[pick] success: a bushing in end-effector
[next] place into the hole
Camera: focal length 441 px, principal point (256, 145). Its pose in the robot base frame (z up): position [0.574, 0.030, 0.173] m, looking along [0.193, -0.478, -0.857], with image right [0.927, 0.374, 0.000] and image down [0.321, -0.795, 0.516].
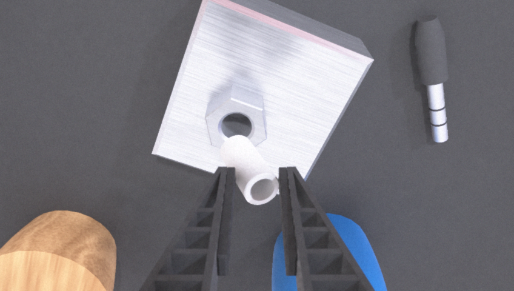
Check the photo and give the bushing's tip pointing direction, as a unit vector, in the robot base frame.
[-0.33, -0.14, -0.93]

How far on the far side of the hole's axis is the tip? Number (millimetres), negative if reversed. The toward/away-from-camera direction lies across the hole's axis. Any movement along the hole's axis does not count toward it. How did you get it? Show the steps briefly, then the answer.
Tip at (235, 149), hole at (236, 128)
Gap along the axis ≈ 18.0 mm
Pushed straight in, it lands at (238, 122)
Its miss has a component of 5.8 px closer to the camera
Scale that way ≈ 2.52 px/mm
Offset = 5.8 / 2.52 = 2.3 mm
Answer: -2.3

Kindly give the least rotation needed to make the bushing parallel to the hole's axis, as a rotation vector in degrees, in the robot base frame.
[8, -20, 0]

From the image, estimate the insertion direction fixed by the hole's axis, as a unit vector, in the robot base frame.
[0.00, 0.00, -1.00]

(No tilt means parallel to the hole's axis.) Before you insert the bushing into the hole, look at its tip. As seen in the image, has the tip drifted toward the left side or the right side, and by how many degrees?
The left side, 21 degrees

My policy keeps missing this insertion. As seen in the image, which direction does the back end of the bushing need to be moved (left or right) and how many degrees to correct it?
Left, 21 degrees
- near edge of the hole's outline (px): (237, 114)
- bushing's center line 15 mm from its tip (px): (252, 175)
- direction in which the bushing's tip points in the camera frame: [-0.36, -0.48, 0.80]
